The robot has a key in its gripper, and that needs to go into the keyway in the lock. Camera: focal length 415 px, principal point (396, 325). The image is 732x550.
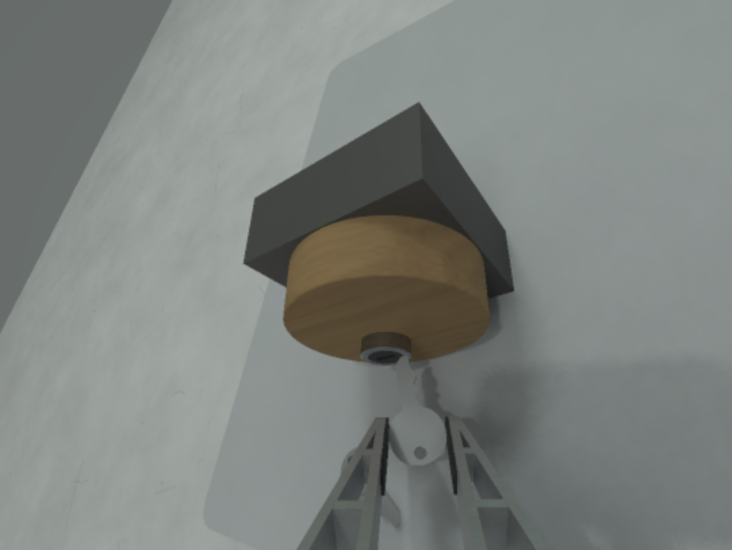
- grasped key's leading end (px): (404, 357)
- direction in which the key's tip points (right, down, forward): [-0.15, -0.90, 0.40]
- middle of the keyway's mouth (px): (386, 357)
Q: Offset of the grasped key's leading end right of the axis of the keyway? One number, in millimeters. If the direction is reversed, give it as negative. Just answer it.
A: 7
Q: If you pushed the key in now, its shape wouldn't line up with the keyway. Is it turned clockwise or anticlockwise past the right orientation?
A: It's turned clockwise past it.
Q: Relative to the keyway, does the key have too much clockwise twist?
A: Yes.
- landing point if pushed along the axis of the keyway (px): (404, 351)
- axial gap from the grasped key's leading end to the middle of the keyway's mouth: 2 mm
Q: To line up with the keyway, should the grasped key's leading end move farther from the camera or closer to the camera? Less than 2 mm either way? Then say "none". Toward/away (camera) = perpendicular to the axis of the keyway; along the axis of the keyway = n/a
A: farther
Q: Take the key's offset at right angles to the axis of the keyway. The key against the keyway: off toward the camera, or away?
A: toward the camera
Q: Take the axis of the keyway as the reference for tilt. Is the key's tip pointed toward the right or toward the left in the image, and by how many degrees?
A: Toward the left, 8°
